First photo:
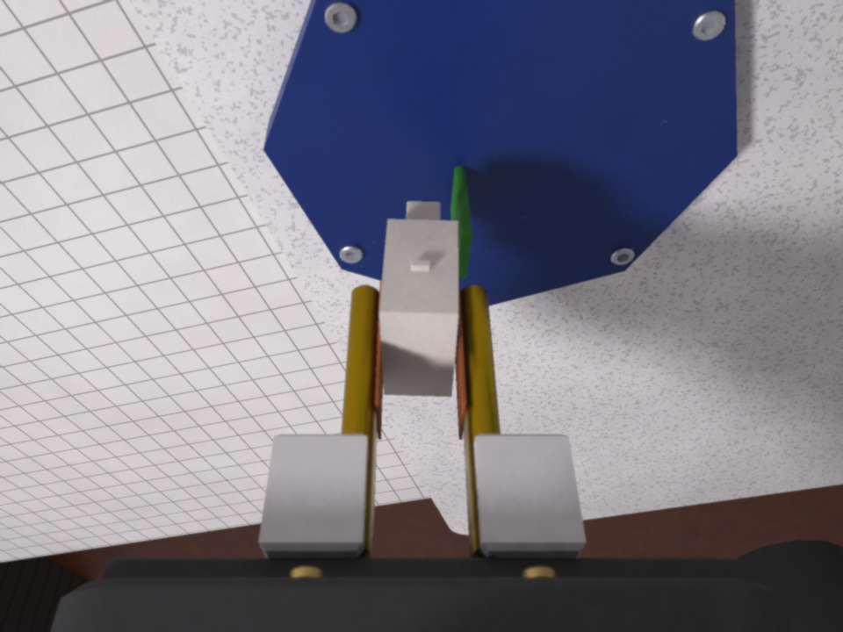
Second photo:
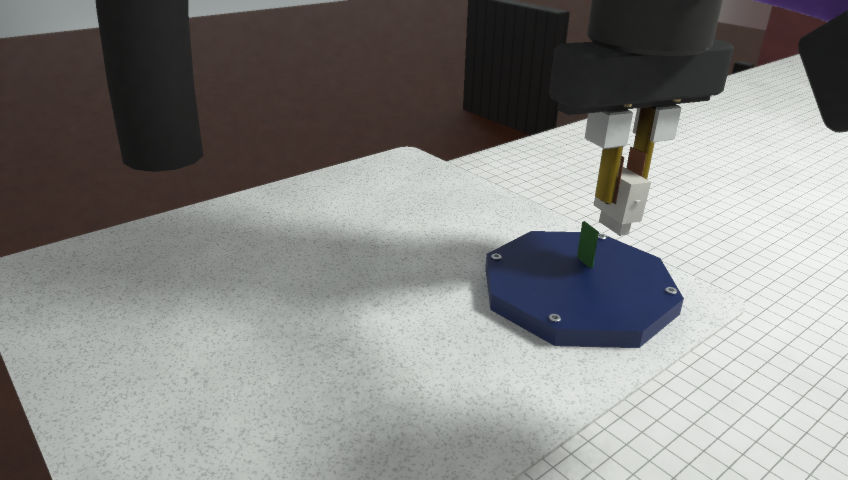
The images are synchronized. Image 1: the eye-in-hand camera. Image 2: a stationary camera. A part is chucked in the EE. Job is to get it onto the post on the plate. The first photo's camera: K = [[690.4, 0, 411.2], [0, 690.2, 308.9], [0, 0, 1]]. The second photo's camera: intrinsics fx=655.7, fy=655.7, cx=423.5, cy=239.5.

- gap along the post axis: 1.2 mm
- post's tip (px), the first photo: x=464, y=258
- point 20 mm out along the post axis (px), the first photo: x=471, y=320
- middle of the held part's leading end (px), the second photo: x=613, y=228

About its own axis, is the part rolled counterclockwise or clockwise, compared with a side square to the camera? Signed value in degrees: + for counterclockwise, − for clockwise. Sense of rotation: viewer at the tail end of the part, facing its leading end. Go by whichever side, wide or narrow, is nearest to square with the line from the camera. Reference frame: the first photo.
1.0
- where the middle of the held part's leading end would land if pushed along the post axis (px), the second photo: x=613, y=229
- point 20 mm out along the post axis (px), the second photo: x=595, y=197
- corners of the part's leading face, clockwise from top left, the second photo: x=598, y=221, x=607, y=220, x=629, y=234, x=619, y=236
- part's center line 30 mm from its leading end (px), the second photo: x=623, y=183
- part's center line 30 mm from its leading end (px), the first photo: x=419, y=335
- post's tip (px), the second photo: x=590, y=226
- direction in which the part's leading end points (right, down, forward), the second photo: [-0.07, 0.89, 0.46]
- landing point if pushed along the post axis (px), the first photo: x=423, y=231

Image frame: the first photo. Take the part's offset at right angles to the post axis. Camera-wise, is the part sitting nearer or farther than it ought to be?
nearer

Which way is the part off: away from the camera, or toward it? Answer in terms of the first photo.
toward

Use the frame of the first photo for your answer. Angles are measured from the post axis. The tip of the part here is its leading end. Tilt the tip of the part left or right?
Left

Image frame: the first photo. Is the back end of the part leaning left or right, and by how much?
Left, 3.7°

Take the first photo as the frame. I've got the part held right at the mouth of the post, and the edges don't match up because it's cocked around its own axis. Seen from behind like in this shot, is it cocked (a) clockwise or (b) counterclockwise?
b

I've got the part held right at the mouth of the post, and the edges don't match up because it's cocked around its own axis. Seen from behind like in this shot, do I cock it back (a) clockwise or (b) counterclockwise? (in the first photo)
a
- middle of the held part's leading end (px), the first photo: x=423, y=234
